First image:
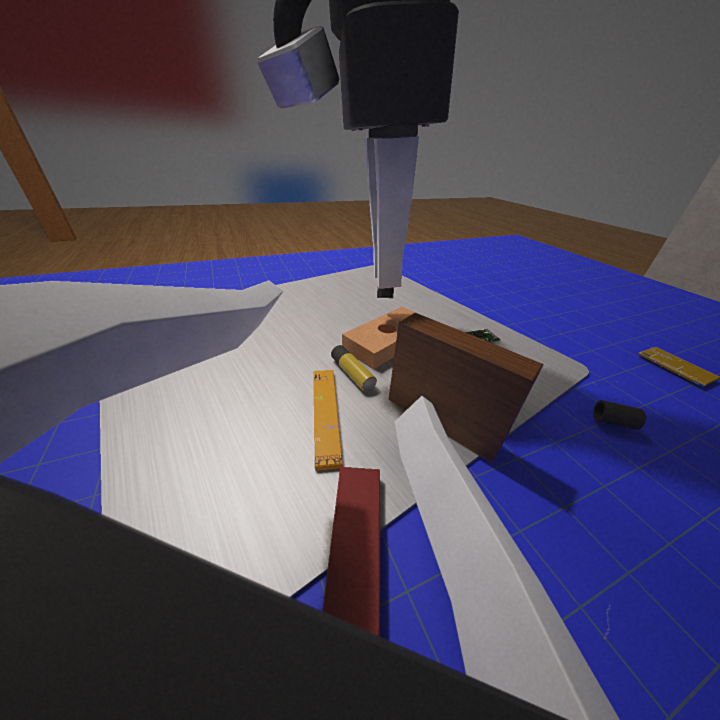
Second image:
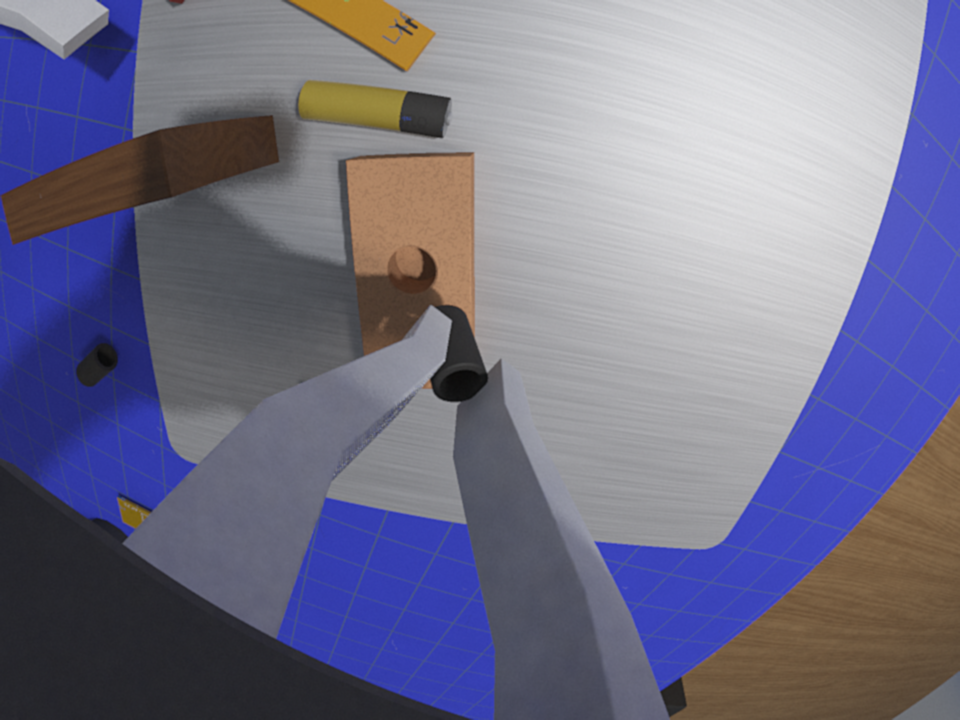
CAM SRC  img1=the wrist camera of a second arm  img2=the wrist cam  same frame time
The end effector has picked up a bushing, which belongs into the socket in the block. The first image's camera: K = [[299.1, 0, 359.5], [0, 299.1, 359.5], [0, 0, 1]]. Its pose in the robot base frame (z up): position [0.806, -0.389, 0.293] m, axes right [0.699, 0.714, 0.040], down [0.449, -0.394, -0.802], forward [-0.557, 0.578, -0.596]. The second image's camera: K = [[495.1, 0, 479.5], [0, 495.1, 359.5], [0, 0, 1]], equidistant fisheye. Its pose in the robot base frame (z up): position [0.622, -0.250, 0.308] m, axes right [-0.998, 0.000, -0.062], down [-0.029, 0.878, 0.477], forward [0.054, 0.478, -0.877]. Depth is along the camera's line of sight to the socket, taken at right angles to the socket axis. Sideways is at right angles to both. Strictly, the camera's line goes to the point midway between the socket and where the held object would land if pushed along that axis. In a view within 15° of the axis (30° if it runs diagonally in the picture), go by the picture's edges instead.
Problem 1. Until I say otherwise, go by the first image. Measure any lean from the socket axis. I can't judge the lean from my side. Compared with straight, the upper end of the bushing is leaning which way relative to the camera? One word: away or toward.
away
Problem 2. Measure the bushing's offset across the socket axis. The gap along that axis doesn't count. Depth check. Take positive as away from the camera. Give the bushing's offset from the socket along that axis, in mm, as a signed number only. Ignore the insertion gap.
+15.7
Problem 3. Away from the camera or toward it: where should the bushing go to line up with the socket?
Toward it
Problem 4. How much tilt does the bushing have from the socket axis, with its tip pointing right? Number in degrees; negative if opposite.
3
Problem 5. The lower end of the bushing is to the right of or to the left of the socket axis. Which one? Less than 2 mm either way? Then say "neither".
Left
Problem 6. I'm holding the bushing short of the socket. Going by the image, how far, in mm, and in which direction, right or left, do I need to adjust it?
4.8 mm, right
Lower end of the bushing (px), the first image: (385, 298)
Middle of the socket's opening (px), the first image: (387, 328)
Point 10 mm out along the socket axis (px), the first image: (388, 318)
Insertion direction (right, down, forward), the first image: [-0.04, 0.80, 0.60]
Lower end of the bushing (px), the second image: (442, 324)
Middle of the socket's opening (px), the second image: (411, 271)
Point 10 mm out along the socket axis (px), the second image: (405, 281)
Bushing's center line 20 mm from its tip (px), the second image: (457, 372)
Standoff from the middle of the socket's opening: 22.8 mm
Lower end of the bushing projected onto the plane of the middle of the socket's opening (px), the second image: (451, 297)
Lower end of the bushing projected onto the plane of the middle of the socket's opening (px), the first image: (383, 319)
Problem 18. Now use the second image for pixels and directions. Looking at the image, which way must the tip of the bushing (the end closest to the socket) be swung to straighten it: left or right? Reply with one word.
right
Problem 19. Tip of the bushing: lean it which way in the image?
Right
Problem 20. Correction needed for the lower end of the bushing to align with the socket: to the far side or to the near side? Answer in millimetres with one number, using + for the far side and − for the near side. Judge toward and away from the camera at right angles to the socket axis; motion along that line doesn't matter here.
-2.7
